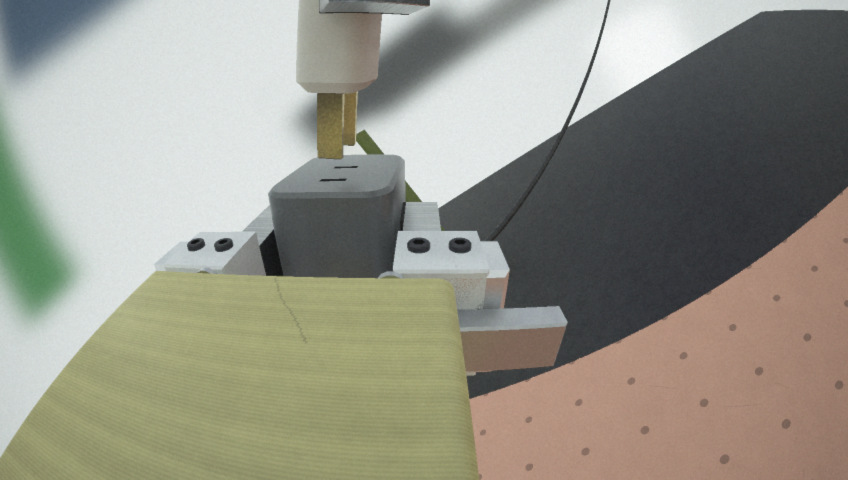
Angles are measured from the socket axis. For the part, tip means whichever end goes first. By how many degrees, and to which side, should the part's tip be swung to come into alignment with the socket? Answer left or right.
4 degrees, right
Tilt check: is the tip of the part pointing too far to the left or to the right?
left
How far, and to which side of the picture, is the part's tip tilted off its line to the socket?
4° to the left
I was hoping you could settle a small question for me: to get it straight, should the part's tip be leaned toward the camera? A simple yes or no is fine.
Yes
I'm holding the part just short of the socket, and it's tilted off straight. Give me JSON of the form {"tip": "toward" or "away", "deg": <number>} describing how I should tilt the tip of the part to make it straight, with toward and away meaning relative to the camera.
{"tip": "toward", "deg": 6}
